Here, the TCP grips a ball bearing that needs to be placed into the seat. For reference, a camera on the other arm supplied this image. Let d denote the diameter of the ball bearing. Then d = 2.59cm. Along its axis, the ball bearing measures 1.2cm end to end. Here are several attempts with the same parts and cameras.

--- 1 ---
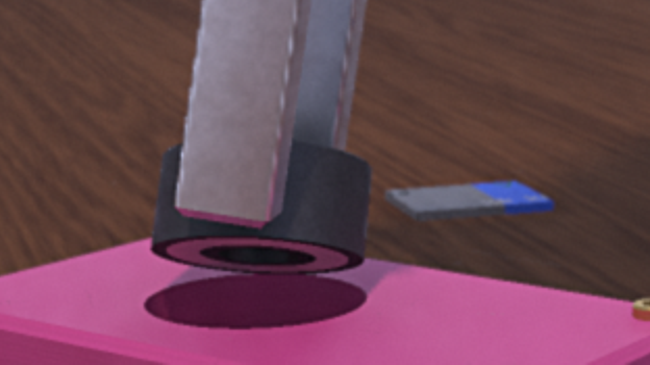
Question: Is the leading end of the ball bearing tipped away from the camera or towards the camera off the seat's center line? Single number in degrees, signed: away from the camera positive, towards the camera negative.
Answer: -23.1
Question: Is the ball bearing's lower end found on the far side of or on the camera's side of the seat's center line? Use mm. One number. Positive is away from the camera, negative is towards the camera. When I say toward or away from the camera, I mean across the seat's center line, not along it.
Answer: 0.4
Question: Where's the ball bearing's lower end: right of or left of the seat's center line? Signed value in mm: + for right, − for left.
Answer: 0.0

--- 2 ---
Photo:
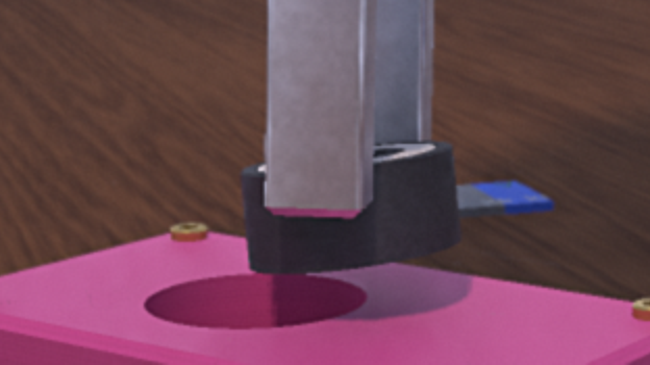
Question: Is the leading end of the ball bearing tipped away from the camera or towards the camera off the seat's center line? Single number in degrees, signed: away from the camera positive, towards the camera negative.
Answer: -5.1
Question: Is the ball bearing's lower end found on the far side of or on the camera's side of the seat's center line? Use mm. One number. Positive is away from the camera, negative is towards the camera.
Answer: -3.1
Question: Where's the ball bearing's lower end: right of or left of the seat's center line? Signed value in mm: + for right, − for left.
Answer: 11.9

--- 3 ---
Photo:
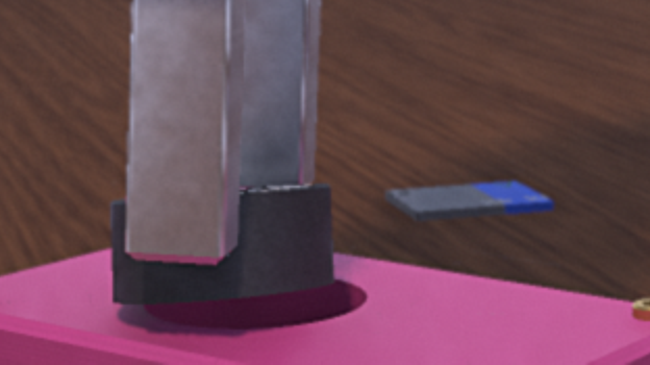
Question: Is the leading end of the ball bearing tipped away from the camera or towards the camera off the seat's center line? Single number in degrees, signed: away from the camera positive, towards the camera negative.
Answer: -10.2
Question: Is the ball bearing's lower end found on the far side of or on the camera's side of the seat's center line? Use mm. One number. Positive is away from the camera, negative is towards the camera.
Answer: -5.5
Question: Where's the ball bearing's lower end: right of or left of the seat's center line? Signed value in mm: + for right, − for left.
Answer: -3.8

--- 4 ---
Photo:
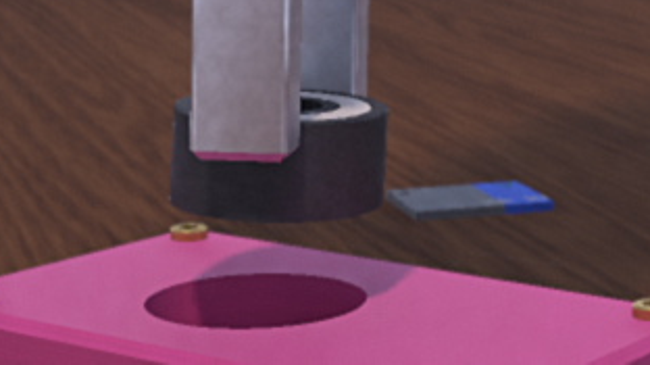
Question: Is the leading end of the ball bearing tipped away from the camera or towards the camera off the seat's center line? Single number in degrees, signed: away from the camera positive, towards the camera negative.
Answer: 0.5
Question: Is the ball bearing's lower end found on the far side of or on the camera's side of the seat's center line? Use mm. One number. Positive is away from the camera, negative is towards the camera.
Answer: 0.0
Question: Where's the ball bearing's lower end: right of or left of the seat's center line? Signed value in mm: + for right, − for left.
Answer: 2.2

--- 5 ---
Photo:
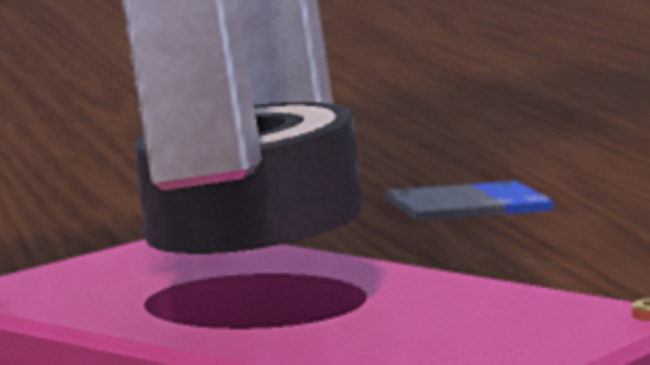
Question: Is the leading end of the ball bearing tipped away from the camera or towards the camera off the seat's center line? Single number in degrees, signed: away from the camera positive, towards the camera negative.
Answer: 2.0
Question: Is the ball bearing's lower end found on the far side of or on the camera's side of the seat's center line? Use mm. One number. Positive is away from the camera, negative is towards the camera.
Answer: -3.6
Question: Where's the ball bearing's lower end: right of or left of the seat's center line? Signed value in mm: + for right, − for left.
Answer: -0.4

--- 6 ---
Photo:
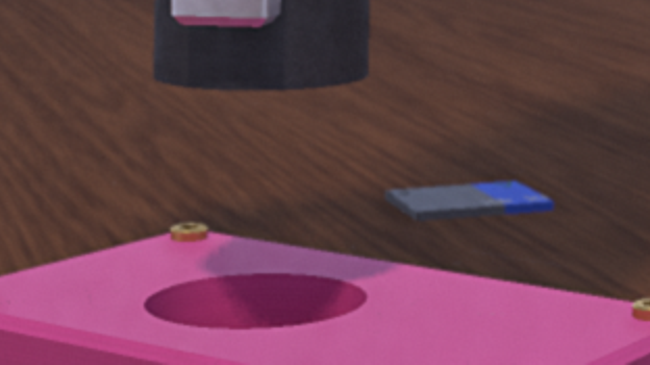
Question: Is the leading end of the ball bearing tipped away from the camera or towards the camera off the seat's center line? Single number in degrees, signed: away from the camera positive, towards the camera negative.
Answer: 0.0
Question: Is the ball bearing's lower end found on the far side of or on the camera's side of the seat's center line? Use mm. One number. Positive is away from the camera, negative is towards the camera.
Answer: 0.0
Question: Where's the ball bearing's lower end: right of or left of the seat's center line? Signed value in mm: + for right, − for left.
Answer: 0.0

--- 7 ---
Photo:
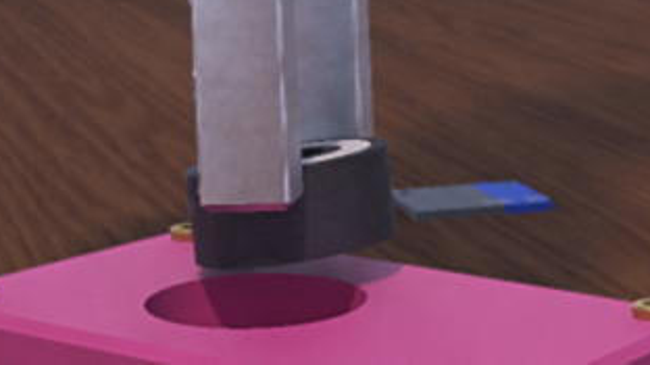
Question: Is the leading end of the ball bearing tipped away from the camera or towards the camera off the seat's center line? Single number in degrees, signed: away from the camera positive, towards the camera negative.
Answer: -3.4
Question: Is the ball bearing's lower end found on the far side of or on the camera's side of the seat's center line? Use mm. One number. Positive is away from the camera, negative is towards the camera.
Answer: 12.7
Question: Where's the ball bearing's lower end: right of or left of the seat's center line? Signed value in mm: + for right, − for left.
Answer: 4.8

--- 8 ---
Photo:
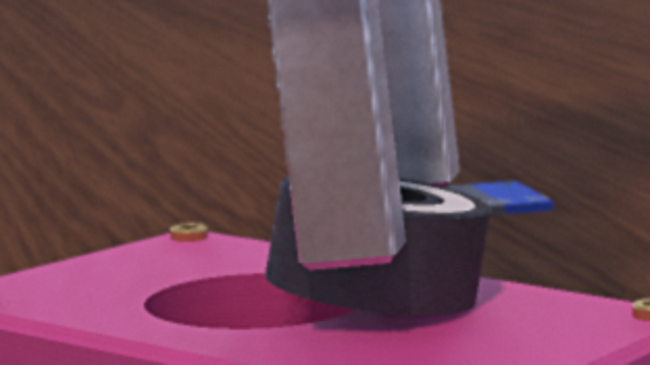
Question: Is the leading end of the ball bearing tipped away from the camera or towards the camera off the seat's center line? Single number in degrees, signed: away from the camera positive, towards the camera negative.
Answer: -2.0
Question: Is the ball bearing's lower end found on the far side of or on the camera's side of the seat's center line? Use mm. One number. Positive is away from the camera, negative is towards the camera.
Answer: -4.5
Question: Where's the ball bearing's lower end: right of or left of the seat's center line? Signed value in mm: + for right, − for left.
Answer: 13.7
